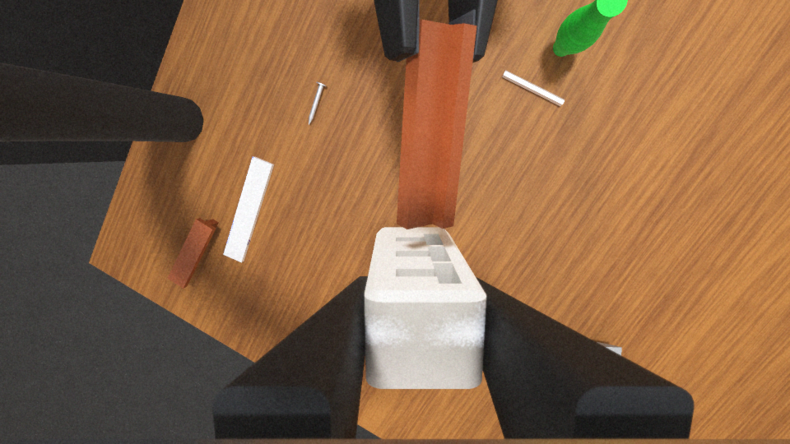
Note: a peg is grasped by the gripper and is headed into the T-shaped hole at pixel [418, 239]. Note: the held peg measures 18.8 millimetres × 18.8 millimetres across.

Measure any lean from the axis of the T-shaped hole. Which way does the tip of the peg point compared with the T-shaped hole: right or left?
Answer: Left

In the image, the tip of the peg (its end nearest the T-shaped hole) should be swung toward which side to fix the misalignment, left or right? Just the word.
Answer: right

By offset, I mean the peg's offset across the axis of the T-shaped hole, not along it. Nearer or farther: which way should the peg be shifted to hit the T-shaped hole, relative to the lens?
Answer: Farther

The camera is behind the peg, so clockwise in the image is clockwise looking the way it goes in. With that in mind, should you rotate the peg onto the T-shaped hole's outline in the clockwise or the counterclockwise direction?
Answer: Rotate it in the clockwise direction.

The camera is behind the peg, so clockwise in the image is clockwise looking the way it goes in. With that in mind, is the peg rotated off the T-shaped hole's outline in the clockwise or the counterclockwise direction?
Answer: It's rotated off in the counterclockwise direction.

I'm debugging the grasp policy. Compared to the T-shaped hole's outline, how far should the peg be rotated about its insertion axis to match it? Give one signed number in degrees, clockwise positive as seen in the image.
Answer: 36°

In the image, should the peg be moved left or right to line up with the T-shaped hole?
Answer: Left

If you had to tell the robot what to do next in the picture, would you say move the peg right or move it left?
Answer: I'd say move it left.

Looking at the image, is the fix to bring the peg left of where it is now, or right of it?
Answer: The fix is to bring it left.

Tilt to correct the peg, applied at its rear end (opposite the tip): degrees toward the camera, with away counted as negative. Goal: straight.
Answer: -8°

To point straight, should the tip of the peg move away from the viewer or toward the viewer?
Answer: toward

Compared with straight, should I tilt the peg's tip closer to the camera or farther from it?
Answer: Closer to the camera.
